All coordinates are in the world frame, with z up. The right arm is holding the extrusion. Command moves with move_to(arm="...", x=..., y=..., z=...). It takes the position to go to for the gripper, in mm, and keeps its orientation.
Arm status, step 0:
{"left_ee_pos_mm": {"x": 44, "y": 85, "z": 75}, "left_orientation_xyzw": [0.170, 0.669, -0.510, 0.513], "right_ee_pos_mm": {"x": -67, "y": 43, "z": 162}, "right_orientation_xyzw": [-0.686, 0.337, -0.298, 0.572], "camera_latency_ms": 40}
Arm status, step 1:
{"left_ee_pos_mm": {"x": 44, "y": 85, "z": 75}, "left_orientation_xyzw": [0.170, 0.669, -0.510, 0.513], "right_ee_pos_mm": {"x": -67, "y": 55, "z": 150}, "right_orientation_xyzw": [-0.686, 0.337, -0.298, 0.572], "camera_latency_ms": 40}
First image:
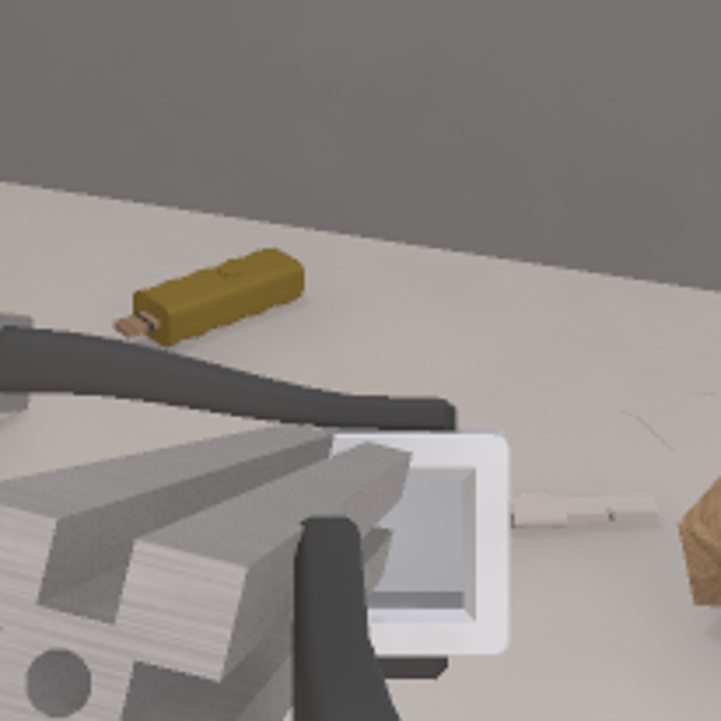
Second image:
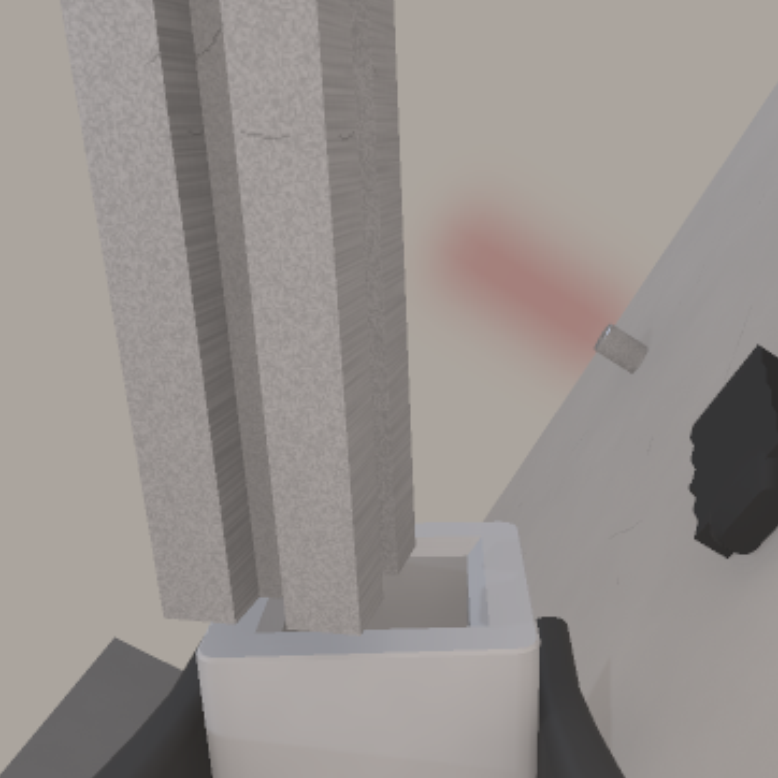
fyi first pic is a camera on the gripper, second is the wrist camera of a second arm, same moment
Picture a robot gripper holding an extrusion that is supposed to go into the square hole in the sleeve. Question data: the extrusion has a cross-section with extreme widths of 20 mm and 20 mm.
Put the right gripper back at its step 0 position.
move_to(arm="right", x=-67, y=43, z=162)
